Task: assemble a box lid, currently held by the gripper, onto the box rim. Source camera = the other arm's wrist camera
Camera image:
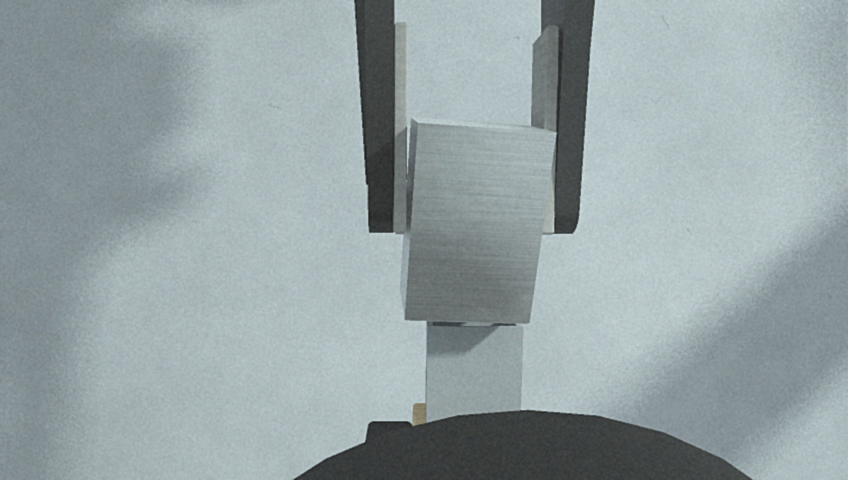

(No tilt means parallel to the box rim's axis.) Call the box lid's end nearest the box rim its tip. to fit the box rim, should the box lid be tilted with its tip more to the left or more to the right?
right
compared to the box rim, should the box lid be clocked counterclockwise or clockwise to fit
clockwise
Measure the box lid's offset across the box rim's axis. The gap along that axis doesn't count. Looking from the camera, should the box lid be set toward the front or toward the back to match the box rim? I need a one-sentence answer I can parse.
It should be set toward the back.
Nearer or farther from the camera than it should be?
nearer
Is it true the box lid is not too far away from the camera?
Yes
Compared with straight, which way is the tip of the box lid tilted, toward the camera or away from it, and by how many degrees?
Away from the camera, 9°
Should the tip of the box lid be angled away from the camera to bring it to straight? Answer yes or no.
no
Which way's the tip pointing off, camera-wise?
Away from the camera.
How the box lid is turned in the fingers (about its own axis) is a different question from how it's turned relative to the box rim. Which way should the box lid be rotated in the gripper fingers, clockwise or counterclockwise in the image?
Clockwise
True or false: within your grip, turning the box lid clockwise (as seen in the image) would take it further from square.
False
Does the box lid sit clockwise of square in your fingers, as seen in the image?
No
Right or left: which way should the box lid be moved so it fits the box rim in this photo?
right
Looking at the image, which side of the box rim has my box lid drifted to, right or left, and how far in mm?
Left, 2.2 mm
